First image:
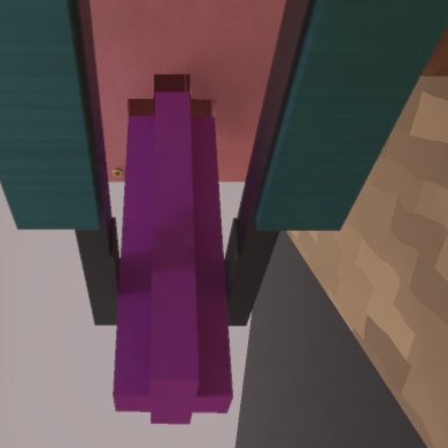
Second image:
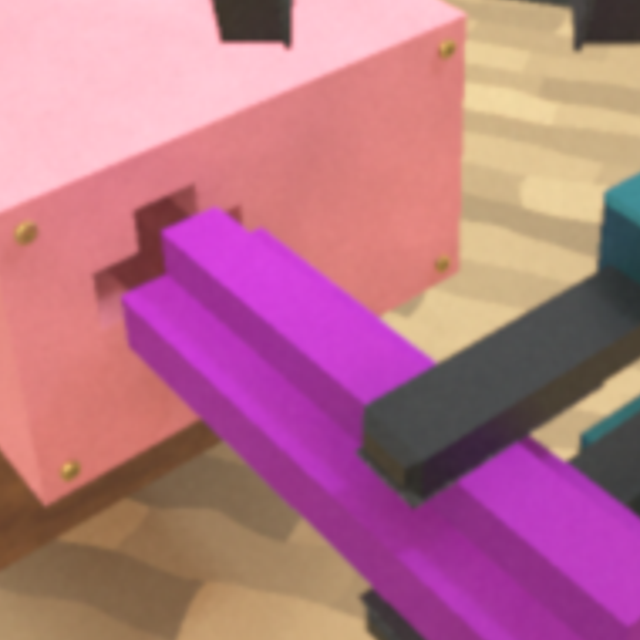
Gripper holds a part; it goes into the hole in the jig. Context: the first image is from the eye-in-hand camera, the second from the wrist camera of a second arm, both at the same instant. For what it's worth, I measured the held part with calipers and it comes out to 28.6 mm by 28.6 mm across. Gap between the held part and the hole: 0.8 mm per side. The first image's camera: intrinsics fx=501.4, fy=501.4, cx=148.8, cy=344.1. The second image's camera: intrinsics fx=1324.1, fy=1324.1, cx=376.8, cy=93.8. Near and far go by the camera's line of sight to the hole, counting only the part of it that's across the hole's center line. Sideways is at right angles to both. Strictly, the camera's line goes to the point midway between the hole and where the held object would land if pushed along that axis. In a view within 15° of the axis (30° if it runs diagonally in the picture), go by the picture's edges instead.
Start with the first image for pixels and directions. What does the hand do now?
It's lined up and straight, so guide it straight in.
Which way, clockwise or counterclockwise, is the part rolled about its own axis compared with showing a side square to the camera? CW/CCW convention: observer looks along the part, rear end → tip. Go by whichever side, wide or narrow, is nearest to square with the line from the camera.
Clockwise
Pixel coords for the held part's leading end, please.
(170, 130)
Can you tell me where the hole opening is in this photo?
(171, 115)
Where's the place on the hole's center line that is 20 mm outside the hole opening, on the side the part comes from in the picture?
(172, 155)
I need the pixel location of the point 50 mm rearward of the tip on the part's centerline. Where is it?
(171, 245)
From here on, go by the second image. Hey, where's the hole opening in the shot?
(172, 265)
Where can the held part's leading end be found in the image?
(196, 285)
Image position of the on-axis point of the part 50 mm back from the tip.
(384, 449)
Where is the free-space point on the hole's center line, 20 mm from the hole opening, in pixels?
(237, 323)
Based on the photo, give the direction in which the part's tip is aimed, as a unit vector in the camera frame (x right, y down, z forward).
[-0.65, -0.39, 0.66]
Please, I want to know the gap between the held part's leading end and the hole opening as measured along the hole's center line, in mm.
7.7 mm
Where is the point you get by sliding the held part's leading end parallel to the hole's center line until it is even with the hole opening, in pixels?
(172, 264)
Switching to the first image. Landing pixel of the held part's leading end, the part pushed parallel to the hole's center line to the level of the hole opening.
(170, 115)
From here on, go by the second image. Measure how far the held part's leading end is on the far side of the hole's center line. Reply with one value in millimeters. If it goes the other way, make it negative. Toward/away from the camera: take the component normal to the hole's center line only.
-0.3
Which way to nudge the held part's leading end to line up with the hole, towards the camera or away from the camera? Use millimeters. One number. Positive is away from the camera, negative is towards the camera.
0.3
